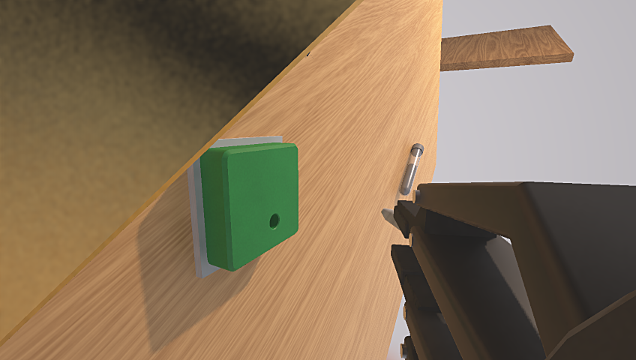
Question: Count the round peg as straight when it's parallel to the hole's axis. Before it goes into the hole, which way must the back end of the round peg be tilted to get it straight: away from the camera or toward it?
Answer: The back end must be tilted 10° toward the camera.
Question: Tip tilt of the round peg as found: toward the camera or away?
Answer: As found, the tip is tilted 10° toward the camera.
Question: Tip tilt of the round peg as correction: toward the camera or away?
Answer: As correction, the tip should be tilted 10° away from the camera.
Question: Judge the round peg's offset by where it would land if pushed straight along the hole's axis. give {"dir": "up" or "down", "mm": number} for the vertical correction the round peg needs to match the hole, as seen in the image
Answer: {"dir": "down", "mm": 14.2}
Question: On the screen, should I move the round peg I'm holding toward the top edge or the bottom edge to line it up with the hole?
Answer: bottom
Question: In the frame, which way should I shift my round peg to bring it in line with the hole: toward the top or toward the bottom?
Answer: bottom
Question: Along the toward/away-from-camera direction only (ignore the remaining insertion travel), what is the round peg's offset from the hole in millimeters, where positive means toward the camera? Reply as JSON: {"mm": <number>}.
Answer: {"mm": -40.2}
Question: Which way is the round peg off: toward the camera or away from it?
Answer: Away from the camera, 40.2 mm.
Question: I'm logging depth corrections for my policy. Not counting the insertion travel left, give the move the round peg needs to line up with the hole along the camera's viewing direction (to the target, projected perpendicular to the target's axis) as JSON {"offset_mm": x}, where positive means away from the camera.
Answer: {"offset_mm": -40.2}
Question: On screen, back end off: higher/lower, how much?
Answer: Lower, 27°
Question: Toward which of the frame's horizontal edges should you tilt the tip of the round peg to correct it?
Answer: Toward the bottom edge
